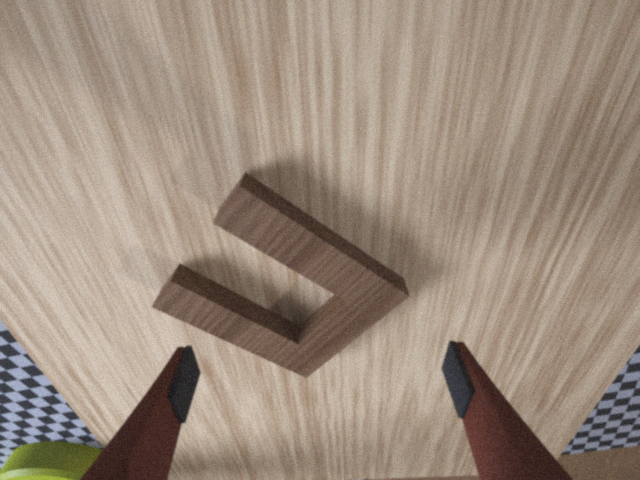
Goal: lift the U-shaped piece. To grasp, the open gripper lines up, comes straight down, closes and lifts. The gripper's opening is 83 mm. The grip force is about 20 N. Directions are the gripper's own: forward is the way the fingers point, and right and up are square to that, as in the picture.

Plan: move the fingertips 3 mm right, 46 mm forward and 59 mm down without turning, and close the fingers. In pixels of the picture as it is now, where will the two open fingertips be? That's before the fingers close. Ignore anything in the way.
(248, 355) and (402, 353)

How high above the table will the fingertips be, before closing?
4 mm

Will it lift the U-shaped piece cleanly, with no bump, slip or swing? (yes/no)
no

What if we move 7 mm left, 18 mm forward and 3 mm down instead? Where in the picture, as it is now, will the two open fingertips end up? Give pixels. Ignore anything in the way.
(192, 325) and (410, 322)

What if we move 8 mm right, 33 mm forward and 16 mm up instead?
(232, 260) and (446, 256)
